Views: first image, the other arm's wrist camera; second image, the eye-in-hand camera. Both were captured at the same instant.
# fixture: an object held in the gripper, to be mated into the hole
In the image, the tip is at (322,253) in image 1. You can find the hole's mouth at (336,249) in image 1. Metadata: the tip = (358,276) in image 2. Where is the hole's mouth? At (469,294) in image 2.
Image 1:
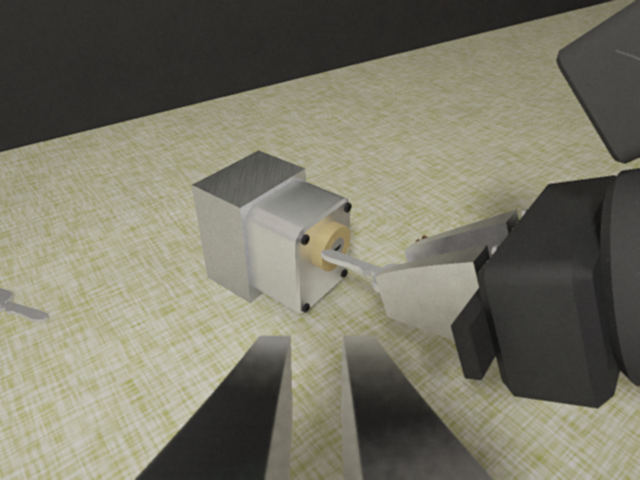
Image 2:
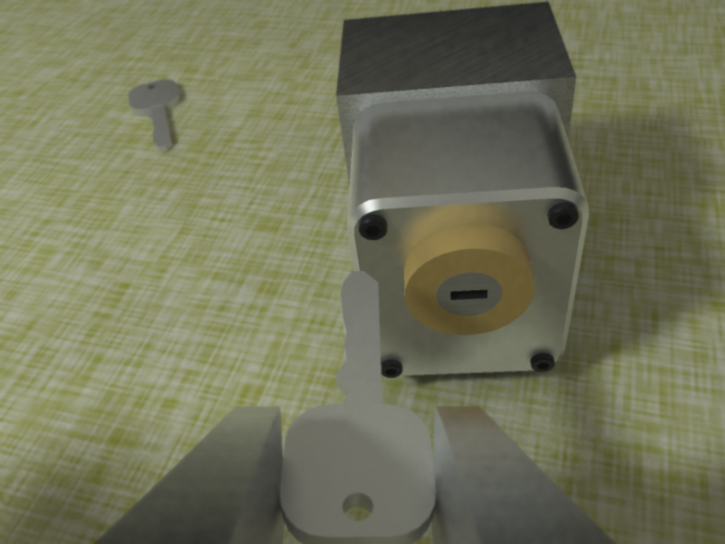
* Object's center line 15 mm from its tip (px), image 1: (349,262)
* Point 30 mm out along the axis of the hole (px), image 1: (385,272)
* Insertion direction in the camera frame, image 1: [-0.79, -0.37, 0.48]
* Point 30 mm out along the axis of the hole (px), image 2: (483,424)
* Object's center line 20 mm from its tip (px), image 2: (358,358)
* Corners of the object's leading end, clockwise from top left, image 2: (352,271), (364,271), (364,281), (352,281)
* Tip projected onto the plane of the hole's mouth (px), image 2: (359,252)
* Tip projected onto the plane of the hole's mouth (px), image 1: (312,248)
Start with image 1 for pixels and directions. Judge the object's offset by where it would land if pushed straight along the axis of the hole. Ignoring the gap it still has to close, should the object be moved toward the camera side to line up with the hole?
No
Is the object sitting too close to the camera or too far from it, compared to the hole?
Too close
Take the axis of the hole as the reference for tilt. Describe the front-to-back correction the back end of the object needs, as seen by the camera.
Leaning away from the camera
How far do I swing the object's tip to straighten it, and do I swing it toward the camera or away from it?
2°, toward the camera
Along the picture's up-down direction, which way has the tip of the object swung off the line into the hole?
Downward
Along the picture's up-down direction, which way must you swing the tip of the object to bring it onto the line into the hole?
Upward
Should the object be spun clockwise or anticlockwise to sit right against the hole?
anticlockwise
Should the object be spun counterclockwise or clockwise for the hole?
Counterclockwise
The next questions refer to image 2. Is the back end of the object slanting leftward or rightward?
It slants rightward.
